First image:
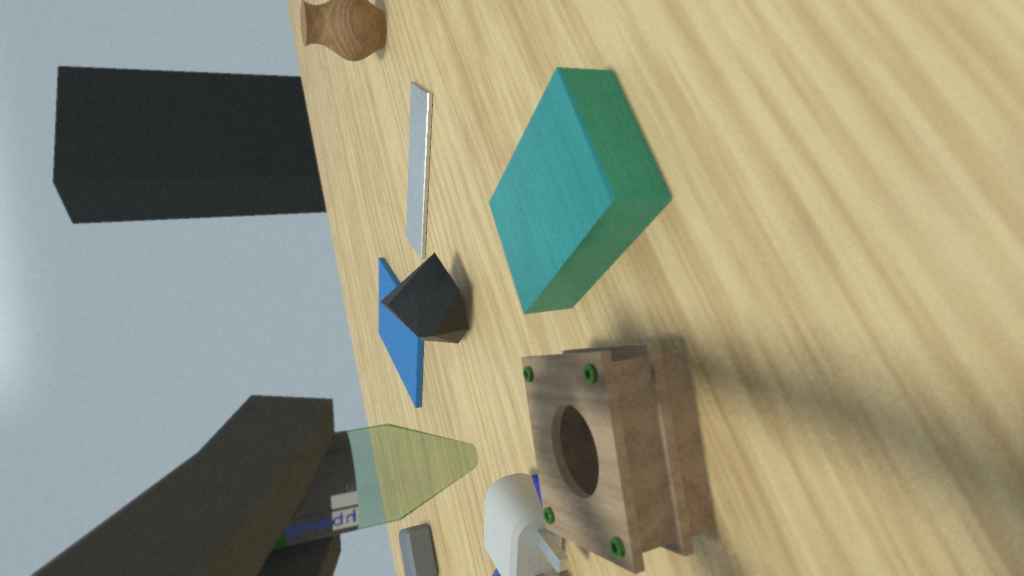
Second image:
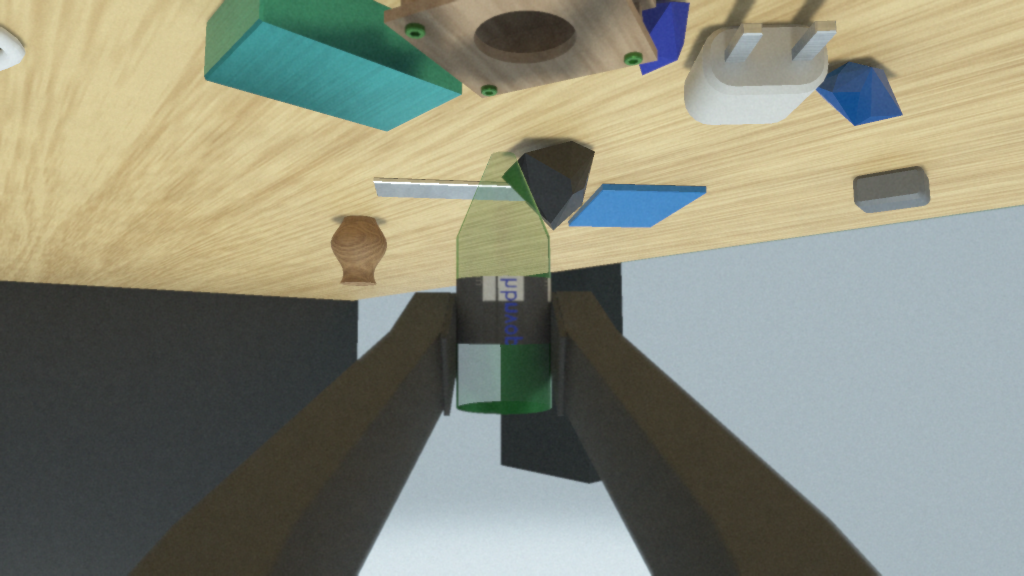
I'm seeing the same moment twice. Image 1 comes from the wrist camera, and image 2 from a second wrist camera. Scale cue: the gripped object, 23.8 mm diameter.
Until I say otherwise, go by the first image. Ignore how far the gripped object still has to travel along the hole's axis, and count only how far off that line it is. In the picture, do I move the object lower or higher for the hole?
Move it lower in the picture.
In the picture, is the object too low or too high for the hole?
It's too high in the picture.
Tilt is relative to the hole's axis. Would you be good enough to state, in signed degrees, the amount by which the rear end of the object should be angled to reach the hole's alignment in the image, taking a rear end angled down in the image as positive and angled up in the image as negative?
+1.7°
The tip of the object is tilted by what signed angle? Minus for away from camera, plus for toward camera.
+2.2°
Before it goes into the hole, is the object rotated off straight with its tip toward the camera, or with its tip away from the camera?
It's rotated with its tip toward the camera.
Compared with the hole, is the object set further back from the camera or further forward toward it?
Further forward
